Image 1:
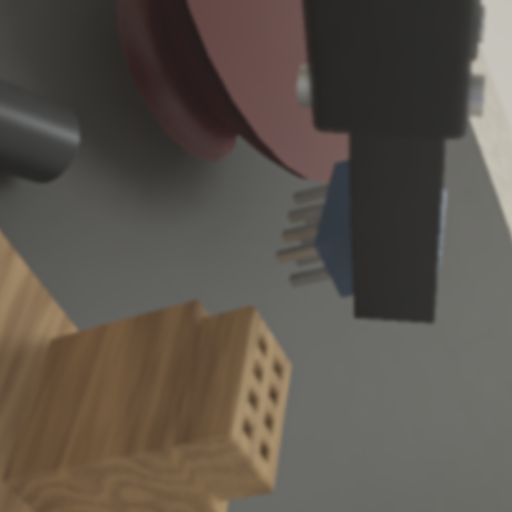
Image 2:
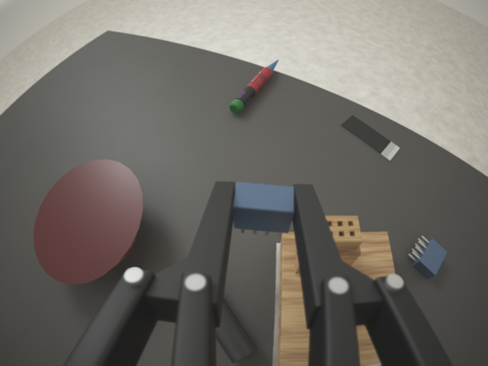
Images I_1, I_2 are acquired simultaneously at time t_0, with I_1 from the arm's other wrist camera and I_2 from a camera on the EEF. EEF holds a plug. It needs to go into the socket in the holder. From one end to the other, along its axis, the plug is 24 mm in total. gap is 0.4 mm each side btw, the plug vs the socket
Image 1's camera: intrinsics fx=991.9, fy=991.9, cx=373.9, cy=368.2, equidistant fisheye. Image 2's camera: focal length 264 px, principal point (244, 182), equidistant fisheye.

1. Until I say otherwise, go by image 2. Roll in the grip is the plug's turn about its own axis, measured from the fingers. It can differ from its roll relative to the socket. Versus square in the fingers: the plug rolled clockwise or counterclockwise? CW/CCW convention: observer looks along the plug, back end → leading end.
Clockwise

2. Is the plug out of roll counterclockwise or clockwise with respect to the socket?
Clockwise

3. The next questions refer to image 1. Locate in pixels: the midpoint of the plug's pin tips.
(293, 238)

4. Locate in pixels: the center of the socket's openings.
(263, 396)

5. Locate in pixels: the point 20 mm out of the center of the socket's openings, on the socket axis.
(397, 367)

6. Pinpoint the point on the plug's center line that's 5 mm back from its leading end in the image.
(321, 232)

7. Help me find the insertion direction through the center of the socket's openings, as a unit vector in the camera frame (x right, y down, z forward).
[-0.93, 0.20, 0.30]

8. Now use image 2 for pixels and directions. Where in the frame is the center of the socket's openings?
(335, 228)

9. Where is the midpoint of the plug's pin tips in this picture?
(261, 227)

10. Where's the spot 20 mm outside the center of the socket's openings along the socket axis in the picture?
(347, 203)

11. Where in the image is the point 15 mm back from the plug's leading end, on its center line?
(263, 209)

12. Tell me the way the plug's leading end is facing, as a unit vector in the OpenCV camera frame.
[0.01, 0.61, 0.79]

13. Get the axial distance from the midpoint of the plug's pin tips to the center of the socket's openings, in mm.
0.8

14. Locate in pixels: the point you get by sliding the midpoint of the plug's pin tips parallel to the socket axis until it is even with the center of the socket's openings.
(261, 228)

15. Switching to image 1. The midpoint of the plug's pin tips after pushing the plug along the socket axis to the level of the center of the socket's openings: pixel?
(288, 240)
